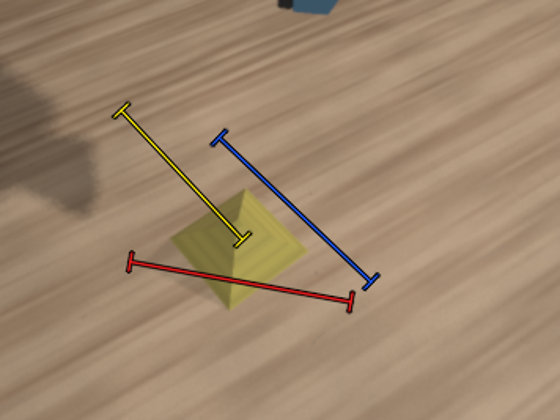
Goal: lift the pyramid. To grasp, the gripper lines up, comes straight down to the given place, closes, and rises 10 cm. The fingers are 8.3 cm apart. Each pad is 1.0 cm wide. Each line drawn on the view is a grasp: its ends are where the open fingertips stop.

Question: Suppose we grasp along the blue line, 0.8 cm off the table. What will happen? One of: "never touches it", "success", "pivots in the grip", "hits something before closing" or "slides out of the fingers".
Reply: never touches it
